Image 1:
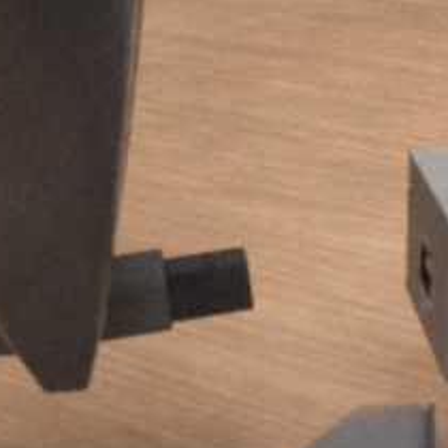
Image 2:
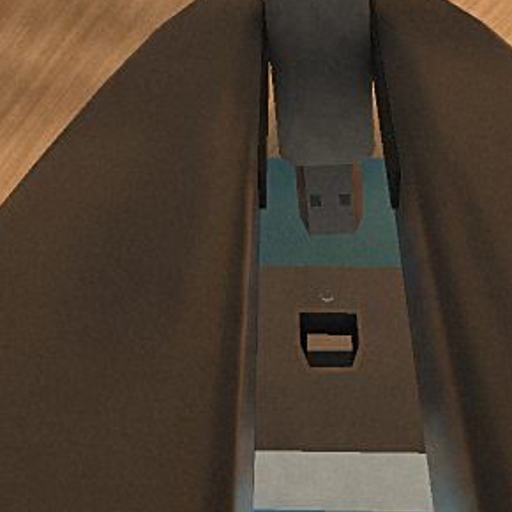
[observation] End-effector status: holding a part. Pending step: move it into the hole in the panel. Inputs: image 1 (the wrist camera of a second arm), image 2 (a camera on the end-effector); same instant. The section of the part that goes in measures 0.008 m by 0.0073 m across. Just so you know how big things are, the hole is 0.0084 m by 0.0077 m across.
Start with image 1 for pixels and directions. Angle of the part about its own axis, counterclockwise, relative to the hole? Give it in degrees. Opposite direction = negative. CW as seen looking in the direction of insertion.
0.0
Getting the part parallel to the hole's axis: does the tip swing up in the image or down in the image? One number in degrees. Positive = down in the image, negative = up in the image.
5.1
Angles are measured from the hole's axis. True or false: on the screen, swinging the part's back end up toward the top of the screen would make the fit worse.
False
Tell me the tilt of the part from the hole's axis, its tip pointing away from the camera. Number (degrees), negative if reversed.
0.8
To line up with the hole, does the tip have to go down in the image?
Yes
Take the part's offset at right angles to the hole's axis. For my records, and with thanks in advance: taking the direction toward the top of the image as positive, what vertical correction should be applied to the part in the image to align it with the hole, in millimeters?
-1 mm
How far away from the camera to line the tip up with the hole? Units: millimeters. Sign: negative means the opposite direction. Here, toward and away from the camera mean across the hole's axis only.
0
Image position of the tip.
(248, 275)
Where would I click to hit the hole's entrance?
(425, 269)
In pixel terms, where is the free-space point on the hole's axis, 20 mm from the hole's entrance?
(296, 278)
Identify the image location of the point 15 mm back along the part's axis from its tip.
(147, 291)
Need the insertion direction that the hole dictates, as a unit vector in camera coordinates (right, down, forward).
[0.98, -0.06, 0.18]
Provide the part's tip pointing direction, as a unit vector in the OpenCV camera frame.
[0.97, -0.15, 0.19]
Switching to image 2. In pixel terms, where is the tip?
(331, 212)
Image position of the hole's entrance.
(329, 339)
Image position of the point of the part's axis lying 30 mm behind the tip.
(317, 10)
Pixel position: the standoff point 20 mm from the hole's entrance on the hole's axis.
(330, 243)
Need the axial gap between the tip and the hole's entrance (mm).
27 mm
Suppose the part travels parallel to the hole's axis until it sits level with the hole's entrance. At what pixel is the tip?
(329, 345)
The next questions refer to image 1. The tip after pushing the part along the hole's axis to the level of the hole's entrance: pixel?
(426, 263)
